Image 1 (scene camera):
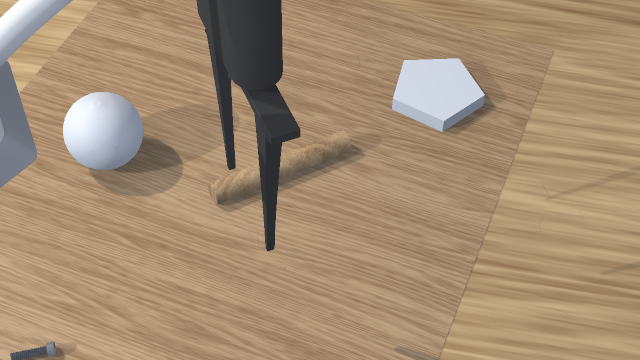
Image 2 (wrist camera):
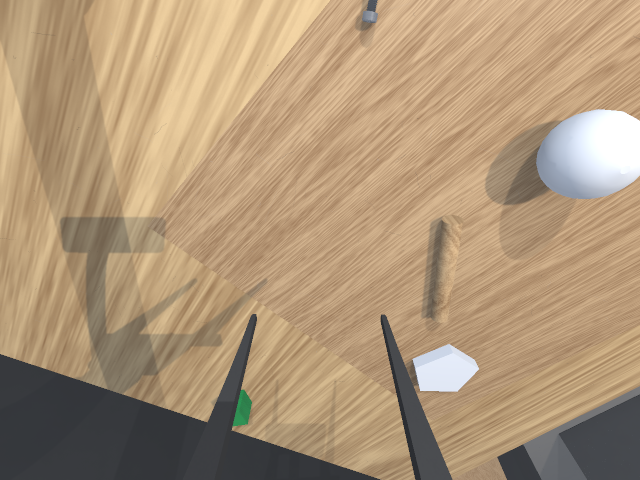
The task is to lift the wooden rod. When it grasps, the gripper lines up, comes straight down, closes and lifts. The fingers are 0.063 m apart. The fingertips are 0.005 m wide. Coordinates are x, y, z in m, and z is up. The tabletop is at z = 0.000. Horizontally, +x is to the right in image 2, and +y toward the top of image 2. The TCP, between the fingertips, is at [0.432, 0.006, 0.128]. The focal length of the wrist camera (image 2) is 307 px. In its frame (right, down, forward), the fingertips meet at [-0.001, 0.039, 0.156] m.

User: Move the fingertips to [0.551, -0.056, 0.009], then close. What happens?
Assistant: It's held firmly, and lifts cleanly.

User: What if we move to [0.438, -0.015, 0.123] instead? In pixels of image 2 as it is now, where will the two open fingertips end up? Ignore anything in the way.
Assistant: [273, 336] and [386, 337]

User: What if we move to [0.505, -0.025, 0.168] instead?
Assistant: [411, 431] and [551, 431]

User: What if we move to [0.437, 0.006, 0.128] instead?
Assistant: [266, 316] and [390, 317]

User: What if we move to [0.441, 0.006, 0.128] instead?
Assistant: [274, 316] and [398, 316]
